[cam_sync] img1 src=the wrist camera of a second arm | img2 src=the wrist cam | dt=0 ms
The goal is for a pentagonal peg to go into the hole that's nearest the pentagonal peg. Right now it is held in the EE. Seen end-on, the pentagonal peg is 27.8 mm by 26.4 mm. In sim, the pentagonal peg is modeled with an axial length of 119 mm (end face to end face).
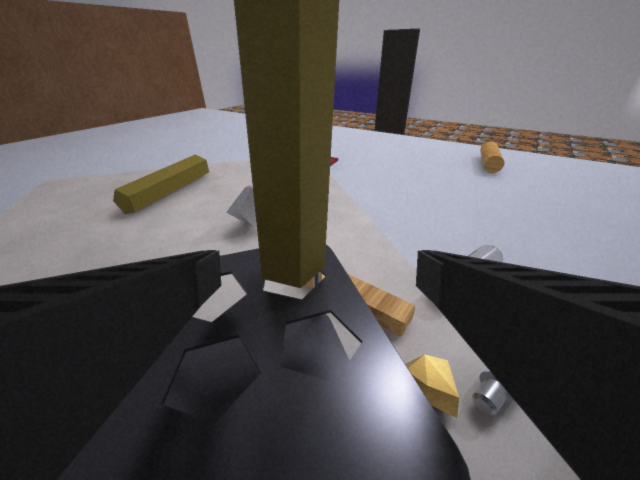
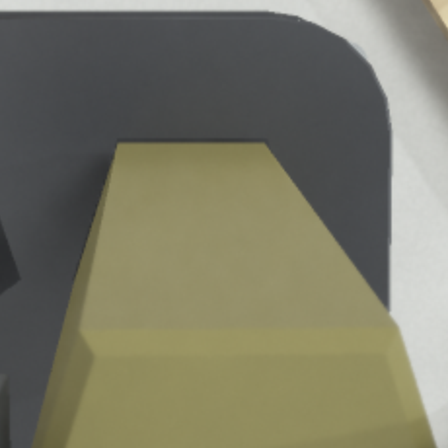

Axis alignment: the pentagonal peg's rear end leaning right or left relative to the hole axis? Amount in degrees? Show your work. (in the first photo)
Leading end at (291, 268)
50 mm back along its center line: (289, 157)
If it were straight, that would be at (282, 158)
The difference has a component of 6.5 px right
At about 2.87 px/mm, that's 6.5 / 2.87 = 2.3 mm
Its rear end leans asin(2.3 / 50) = 3° that way, so its leading end points left
Answer: 3° right
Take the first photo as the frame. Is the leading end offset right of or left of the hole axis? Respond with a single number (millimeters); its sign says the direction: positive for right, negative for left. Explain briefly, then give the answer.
Leading end at (291, 268), hole at (292, 275)
Gap along the axis ≈ 3.8 mm
Pushed straight in, it lands at (292, 275)
Its miss has a component of 0.3 px left
Scale that way ≈ 2.22 px/mm
Offset = 0.3 / 2.22 = 0.1 mm
Answer: -0.1
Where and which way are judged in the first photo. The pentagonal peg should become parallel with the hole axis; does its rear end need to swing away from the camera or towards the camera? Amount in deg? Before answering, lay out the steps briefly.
If it were straight, the pentagonal peg would be seen about 50° from end-on
It's seen about 51° from end-on
Its rear end leans 51 - 50 = 1° away from the camera, so its leading end points towards the camera
Answer: 1° towards
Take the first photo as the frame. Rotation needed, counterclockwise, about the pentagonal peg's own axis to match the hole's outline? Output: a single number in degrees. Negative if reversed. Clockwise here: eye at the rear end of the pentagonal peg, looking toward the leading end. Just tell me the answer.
0
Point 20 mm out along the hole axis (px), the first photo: (289, 239)
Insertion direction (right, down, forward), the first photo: [0.01, 0.83, 0.56]
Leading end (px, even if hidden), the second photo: (191, 241)
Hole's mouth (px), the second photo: (192, 241)
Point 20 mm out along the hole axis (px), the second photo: (188, 266)
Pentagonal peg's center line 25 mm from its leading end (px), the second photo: (196, 274)
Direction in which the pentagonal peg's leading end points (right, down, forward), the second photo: [-0.05, -0.17, 0.99]
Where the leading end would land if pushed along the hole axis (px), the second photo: (192, 237)
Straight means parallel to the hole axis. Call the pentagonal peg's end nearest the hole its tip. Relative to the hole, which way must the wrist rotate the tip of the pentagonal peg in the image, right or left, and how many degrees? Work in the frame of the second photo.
Right, 3 degrees
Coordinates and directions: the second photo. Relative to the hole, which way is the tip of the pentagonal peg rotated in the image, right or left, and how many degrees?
Left, 3 degrees
